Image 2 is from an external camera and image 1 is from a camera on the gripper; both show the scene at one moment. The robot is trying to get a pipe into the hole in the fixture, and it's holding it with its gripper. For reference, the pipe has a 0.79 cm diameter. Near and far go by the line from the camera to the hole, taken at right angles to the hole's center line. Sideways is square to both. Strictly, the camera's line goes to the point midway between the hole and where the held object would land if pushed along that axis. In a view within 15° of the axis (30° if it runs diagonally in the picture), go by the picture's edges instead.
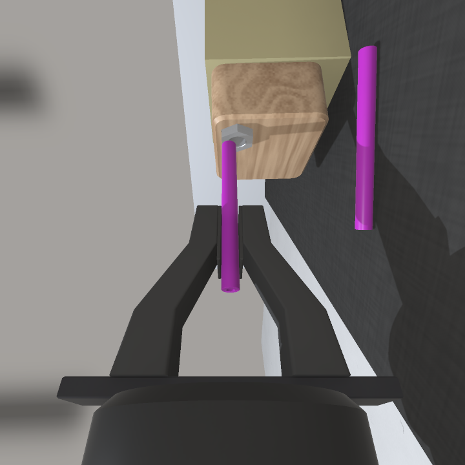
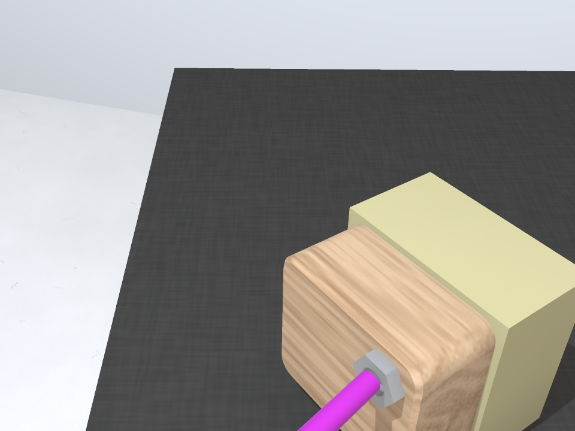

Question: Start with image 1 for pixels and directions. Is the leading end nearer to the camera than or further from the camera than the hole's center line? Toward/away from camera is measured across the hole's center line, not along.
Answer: Nearer

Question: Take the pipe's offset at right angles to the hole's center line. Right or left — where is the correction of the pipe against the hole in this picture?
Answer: Right

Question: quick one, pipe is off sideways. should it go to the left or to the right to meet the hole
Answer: to the right

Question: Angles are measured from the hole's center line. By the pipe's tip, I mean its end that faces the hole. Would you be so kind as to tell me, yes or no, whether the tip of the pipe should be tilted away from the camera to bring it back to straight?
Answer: No

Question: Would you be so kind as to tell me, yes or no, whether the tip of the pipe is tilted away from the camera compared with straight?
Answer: Yes
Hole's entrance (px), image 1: (237, 142)
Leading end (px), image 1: (228, 145)
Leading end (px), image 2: (370, 381)
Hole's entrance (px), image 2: (372, 382)
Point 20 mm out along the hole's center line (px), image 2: (324, 411)
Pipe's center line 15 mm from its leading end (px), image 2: (340, 409)
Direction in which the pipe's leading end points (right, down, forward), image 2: [0.67, -0.42, 0.61]
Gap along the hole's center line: 3 mm
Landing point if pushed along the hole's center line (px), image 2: (377, 376)
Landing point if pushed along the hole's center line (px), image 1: (228, 140)

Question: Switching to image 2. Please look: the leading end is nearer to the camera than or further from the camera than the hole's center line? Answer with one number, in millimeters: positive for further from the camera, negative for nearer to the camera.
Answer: -5

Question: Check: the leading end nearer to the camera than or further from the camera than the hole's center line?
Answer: Nearer
